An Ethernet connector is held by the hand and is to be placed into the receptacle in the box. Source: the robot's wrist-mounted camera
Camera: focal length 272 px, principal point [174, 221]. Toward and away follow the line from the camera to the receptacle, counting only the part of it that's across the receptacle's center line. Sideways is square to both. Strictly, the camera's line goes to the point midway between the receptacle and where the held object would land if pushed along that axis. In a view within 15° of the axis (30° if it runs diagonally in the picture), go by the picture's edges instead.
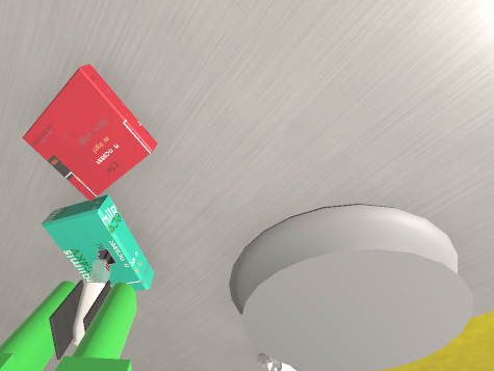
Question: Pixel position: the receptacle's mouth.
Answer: [106, 257]

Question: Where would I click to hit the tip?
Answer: [103, 264]

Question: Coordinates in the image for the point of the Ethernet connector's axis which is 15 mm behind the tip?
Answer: [97, 287]

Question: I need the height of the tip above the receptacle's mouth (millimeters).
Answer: 6.2 mm

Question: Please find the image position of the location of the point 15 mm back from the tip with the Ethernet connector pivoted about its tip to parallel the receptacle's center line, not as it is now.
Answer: [93, 283]

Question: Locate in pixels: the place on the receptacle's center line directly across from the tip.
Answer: [103, 264]

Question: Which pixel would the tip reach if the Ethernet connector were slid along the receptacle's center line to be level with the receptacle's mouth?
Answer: [106, 256]

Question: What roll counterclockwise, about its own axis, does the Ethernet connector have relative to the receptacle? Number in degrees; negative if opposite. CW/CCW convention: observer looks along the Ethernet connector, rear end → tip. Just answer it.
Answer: -19

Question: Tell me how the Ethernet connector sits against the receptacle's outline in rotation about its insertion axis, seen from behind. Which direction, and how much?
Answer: Clockwise, 19 degrees

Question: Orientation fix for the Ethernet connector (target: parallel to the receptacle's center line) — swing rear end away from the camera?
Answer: No
